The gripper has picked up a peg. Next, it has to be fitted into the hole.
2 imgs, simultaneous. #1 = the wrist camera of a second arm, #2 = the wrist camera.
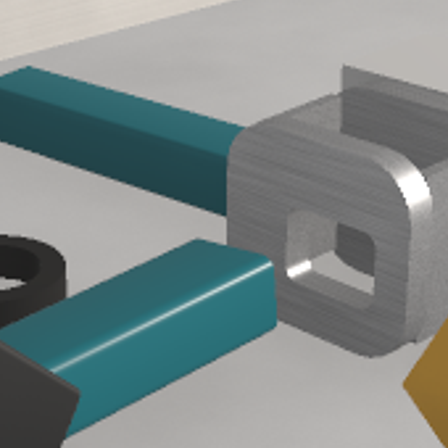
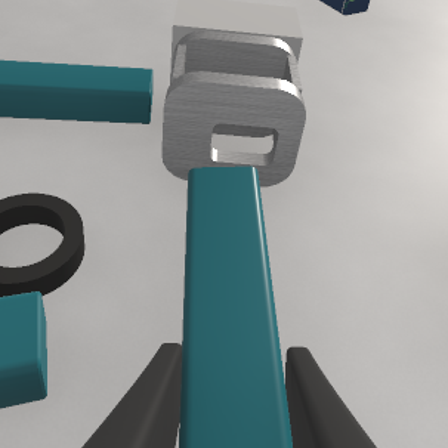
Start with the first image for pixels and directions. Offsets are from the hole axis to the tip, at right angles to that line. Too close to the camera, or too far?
Too far.
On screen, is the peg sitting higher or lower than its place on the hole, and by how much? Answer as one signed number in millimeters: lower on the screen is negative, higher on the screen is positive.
+3 mm
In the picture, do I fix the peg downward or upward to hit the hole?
Fix it downward in the picture.
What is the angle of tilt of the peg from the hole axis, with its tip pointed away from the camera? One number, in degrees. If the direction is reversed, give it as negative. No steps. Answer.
+2
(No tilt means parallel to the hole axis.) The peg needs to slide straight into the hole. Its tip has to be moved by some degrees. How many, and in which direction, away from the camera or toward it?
2 degrees, toward the camera.
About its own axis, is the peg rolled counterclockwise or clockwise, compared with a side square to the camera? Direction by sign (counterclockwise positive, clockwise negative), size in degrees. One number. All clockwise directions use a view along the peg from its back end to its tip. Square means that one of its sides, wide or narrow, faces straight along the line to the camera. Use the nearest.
-31
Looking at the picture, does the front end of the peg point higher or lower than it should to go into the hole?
higher
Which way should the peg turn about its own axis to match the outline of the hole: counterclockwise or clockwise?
clockwise
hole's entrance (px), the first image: (329, 258)
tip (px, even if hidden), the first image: (235, 282)
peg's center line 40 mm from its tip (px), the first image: (93, 353)
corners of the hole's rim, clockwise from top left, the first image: (287, 203), (376, 236), (372, 313), (285, 278)
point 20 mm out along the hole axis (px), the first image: (261, 289)
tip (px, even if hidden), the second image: (223, 184)
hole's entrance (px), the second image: (243, 145)
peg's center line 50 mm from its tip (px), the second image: (229, 326)
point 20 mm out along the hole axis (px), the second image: (244, 184)
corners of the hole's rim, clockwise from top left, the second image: (213, 122), (279, 128), (272, 166), (209, 161)
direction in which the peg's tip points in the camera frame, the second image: [-0.04, -0.60, 0.80]
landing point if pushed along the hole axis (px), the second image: (223, 145)
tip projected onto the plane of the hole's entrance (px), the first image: (303, 252)
